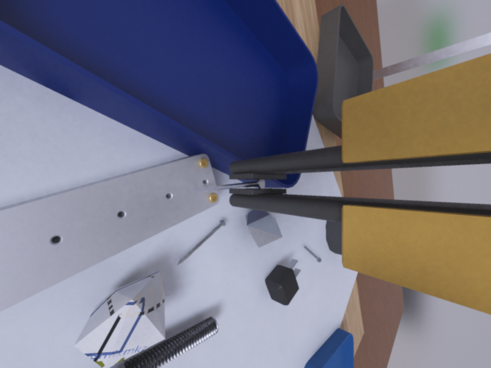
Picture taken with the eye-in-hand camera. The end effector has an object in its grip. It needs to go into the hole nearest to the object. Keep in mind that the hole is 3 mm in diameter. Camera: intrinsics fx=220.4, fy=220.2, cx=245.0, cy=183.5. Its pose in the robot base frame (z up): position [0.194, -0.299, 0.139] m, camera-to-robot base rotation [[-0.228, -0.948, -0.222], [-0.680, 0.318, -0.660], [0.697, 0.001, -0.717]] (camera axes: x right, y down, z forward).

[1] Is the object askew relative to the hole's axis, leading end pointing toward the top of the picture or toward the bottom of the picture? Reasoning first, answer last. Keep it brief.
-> Leading end at (197, 190)
30 mm back along its center line: (237, 185)
If it were straight, that would be at (229, 191)
The difference has a component of 5.6 px toward the top of the picture
At about 1.9 px/mm, that's 5.6 / 1.9 = 2.9 mm
Its rear end leans asin(2.9 / 30) = 6° that way, so its leading end points toward the bottom of the picture
Final answer: down

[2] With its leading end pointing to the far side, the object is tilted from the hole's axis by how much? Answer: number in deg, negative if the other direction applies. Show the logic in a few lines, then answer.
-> Leading end at (197, 190)
30 mm back along its center line: (237, 185)
If it were straight, that would be at (229, 191)
The difference has a component of 8.8 px to the far side
At about 1.44 px/mm, that's 8.8 / 1.44 = 6.1 mm
Its rear end leans asin(6.1 / 30) = 12° that way, so its leading end points to the near side
Final answer: -12

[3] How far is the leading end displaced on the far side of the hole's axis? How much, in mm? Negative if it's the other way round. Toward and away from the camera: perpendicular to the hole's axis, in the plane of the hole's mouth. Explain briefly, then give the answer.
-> Leading end at (197, 190), hole at (205, 181)
Gap along the axis ≈ 0.2 mm
Pushed straight in, it lands at (197, 190)
Its miss has a component of 7.6 px to the near side
Scale that way ≈ 1.38 px/mm
Offset = 7.6 / 1.38 = 5.5 mm
Final answer: -5.5

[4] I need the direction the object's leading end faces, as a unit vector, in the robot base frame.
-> [-0.02, 0.22, -0.97]

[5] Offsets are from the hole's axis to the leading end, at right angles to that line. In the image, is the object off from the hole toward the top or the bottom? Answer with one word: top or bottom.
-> bottom

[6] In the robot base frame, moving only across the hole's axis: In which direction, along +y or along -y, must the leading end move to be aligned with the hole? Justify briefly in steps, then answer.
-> Move toward the bottom of the picture ≈ -5.2 mm, along [-0.94, 0.33, 0.00]
Move to the far side ≈ 5.5 mm, along [-0.33, -0.94, 0.00]
y: -5.2 × 0.33 + 5.5 × -0.94 = -6.9 mm
Final answer: -y

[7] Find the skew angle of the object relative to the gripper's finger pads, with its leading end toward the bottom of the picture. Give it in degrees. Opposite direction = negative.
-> 5

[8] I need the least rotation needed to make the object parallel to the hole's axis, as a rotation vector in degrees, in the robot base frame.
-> [-13, -1, 0]

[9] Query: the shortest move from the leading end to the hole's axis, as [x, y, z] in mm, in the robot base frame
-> [3.1, -6.9, 0.0]

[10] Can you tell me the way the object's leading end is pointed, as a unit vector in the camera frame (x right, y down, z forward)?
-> [-0.83, 0.09, 0.56]

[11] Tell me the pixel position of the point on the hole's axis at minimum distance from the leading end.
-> (205, 181)
